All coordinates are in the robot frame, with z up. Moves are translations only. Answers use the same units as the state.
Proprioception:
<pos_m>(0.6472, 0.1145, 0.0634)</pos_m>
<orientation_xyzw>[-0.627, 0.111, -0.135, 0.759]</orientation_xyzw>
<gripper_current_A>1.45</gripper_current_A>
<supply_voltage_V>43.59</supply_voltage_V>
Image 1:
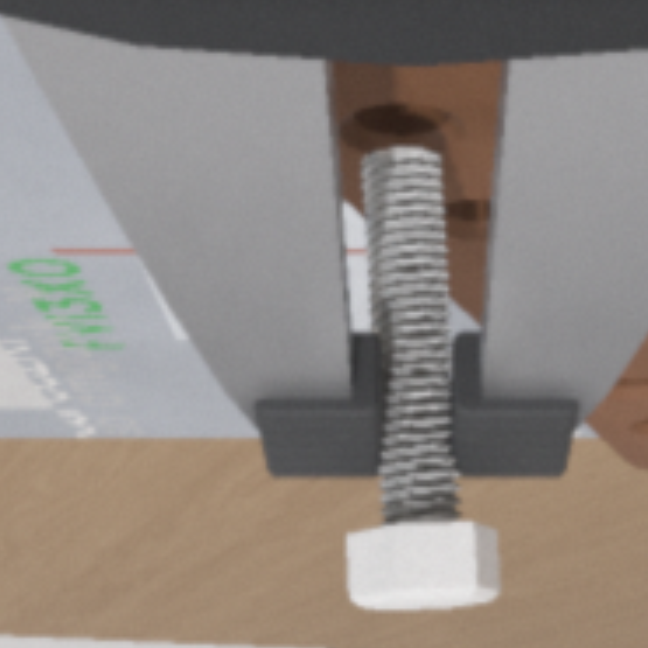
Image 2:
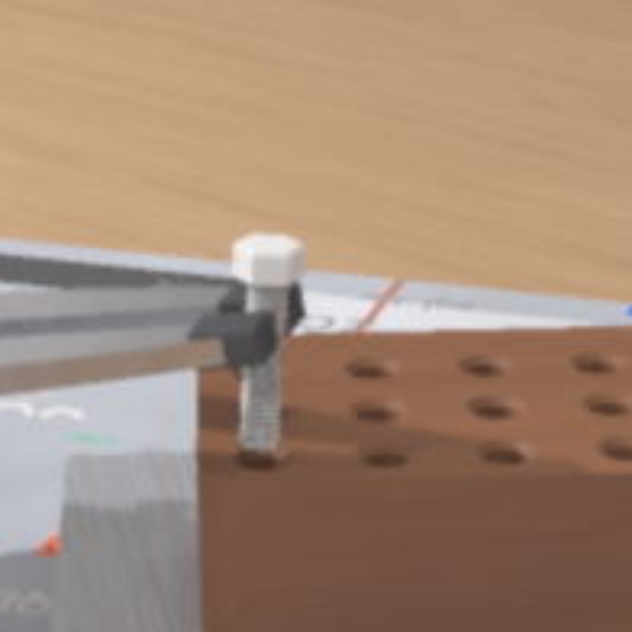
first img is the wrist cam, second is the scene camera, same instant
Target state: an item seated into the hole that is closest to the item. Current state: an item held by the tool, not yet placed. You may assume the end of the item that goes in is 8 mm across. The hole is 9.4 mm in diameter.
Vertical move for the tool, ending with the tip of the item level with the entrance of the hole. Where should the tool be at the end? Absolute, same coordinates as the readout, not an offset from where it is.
(0.6472, 0.1145, 0.0601)
